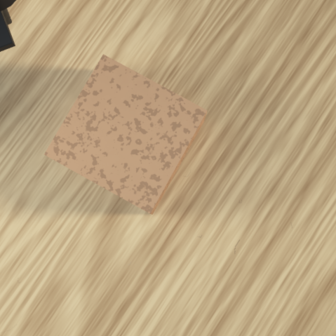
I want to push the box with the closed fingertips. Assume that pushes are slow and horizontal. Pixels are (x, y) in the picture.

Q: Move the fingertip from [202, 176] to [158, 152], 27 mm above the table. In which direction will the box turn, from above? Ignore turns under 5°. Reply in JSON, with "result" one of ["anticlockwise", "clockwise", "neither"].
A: {"result": "neither"}

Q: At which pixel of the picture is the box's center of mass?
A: [128, 137]
